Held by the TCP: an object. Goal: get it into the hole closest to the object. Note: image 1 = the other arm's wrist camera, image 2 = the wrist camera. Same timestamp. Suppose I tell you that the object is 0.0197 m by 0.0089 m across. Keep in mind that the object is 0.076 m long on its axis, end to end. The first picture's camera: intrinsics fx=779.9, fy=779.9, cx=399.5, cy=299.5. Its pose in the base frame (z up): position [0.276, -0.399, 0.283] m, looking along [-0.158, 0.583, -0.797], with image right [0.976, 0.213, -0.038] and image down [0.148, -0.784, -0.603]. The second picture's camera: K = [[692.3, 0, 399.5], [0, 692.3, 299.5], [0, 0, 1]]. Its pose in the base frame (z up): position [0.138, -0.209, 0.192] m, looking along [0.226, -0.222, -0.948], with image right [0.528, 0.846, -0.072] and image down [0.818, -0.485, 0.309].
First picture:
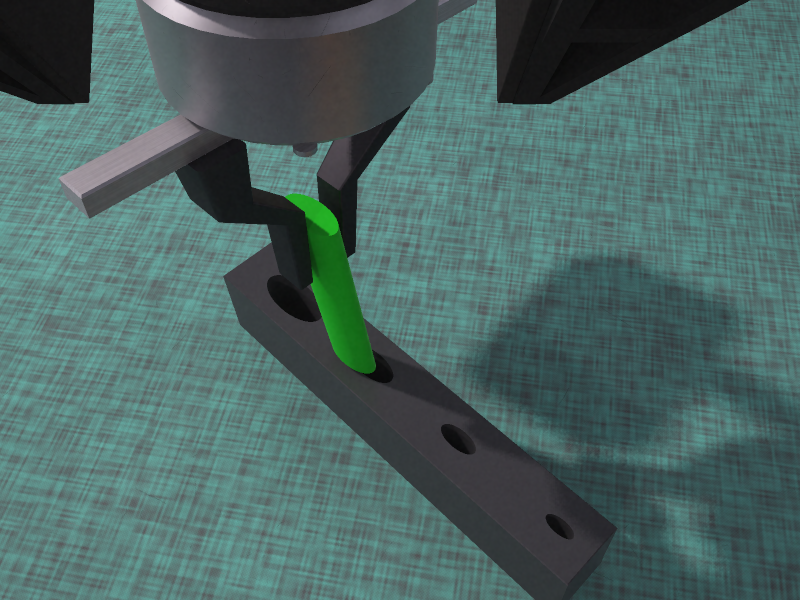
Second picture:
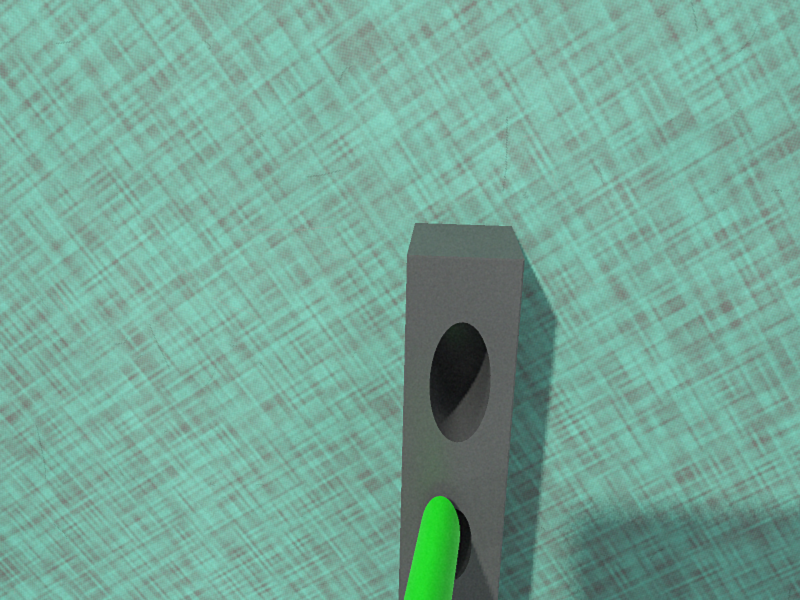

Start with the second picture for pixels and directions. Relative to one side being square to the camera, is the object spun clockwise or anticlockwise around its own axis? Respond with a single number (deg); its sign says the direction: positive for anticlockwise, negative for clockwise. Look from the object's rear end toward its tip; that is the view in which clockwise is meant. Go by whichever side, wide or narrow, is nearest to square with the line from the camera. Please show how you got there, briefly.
Across its tip, its midline runs from x=420, y=531 to x=459, y=535
Square to the camera, that would run from x=420, y=529 to x=459, y=537
So it's rolled about 7° anticlockwise
Answer: 7
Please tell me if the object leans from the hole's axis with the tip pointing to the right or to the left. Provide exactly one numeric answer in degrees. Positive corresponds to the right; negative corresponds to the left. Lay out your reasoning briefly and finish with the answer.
Tip at x=440, y=533
10 mm back along its center line: x=434, y=563
If it were straight, that would be at x=439, y=563
The difference has a component of 4.4 px to the left
At about 4.72 px/mm, that's 4.4 / 4.72 = 0.9 mm
Its rear end leans asin(0.9 / 10) = 5° that way, so its tip points to the right
Answer: 5
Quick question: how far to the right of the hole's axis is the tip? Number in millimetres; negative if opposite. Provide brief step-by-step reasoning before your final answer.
Tip at x=440, y=533, hole at x=451, y=545
Gap along the axis ≈ 3.1 mm
Pushed straight in, it lands at x=440, y=525
Its miss has a component of 11.4 px to the left
Scale that way ≈ 4.34 px/mm
Offset = 11.4 / 4.34 = 2.6 mm
Answer: -2.6
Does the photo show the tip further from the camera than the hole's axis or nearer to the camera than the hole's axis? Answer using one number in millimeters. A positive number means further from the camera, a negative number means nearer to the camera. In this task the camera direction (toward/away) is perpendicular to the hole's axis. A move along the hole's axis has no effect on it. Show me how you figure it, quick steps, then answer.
The second picture: tip at x=440, y=533, hole at x=451, y=545
The first picture: tip at x=353, y=354, hole at x=370, y=363
Let g be the gap along the axis, d the offset away from the second picture's camera, and s the offset to the right in the second picture
s ≈ -2.6 mm
In the second picture it looks -2.4 mm out along the axis: 0.61 g + 0.79 d + 0.01 s = -2.4
In the first picture it looks 3.8 mm out along the axis: 0.54 g - 0.66 d + 0.53 s = 3.8
Solving: g = 3.0 mm, d = -5.4 mm
Answer: -5.4
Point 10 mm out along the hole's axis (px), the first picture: x=368, y=347
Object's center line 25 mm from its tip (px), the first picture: x=341, y=316
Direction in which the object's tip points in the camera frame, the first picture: [0.10, 0.54, 0.83]
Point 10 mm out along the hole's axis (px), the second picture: x=451, y=574
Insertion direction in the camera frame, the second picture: [0.07, -0.31, 0.95]
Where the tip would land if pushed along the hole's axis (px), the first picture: x=354, y=359
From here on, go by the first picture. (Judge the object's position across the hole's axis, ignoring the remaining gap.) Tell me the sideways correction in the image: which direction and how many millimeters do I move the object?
Right, 5.4 mm
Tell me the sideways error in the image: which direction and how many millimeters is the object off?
Left, 5.4 mm
